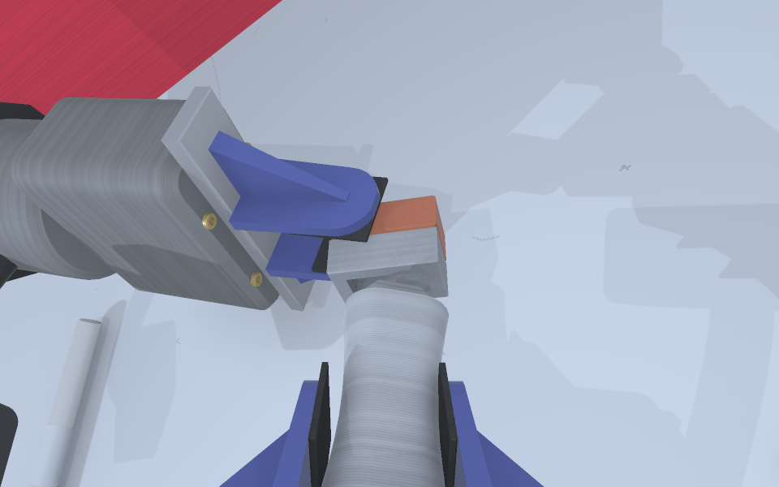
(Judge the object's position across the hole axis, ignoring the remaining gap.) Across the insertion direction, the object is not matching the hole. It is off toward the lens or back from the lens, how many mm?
Toward the lens, 2 mm.
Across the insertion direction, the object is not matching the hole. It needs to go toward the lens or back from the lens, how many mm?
Back from the lens, 2 mm.
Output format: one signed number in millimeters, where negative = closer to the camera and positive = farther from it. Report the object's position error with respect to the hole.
-2
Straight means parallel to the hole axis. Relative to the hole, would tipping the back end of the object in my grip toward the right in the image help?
Yes
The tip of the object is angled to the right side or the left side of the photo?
It is angled to the right side.
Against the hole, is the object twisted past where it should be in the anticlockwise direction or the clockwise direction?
clockwise
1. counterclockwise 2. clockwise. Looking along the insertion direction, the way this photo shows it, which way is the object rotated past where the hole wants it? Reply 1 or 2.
2
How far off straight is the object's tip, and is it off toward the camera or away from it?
10.2°, away from the camera
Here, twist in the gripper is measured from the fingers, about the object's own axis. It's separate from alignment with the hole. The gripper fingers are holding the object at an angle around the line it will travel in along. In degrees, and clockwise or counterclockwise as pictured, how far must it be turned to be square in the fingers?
9.9 degrees, counterclockwise
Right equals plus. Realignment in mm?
-2 mm
